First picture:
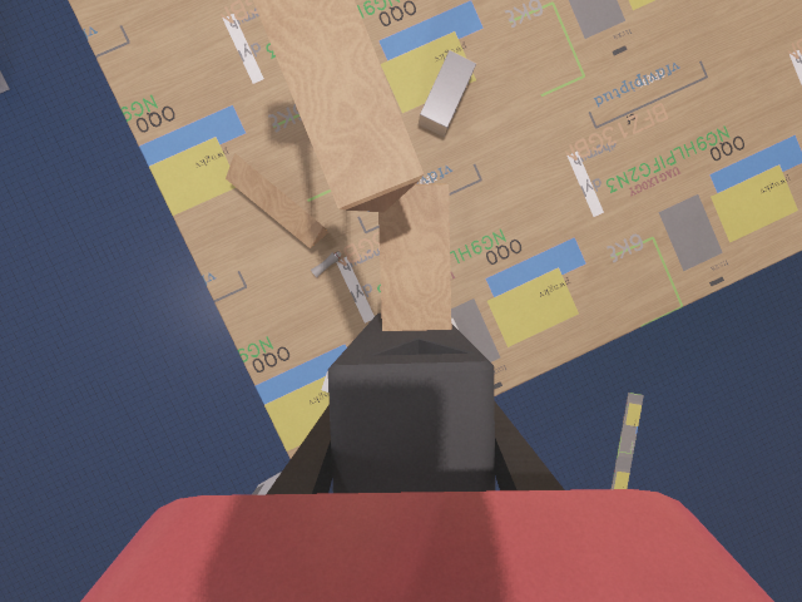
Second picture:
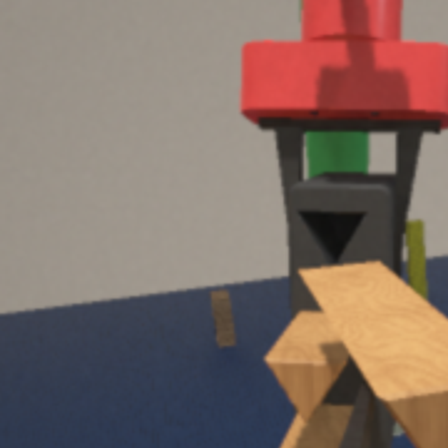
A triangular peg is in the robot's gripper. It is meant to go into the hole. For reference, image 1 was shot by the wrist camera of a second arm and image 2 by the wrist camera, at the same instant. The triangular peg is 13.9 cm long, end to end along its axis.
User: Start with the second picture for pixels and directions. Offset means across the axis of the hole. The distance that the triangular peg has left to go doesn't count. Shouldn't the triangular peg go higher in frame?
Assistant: Yes

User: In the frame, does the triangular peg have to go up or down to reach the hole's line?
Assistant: It has to go up in the frame.

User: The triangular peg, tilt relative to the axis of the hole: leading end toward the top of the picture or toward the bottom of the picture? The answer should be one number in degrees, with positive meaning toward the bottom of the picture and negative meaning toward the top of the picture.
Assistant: -1

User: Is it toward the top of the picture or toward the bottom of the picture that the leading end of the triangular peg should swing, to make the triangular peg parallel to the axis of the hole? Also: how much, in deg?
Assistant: 1 degree down
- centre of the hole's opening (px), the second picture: (331, 232)
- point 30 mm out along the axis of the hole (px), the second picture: (322, 241)
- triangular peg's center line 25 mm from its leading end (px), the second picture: (352, 303)
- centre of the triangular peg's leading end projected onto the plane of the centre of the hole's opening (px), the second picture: (357, 261)
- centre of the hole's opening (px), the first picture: (420, 347)

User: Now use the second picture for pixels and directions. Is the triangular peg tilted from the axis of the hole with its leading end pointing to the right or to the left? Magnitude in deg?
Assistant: 20 degrees left

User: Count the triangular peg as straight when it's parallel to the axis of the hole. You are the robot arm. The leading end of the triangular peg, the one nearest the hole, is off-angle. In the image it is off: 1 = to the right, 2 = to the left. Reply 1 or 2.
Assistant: 2
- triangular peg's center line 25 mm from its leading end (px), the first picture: (361, 147)
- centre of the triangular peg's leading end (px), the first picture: (383, 201)
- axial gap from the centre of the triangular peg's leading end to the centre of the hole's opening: 61.4 mm
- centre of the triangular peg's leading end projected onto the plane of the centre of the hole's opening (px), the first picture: (387, 341)
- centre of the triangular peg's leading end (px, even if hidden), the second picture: (340, 288)
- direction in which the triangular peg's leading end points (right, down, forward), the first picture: [0.38, 0.93, 0.03]

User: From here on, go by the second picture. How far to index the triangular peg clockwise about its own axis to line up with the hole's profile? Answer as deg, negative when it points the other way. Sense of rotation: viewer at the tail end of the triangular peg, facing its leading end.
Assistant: 3
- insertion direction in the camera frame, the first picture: [0.03, 1.00, 0.06]
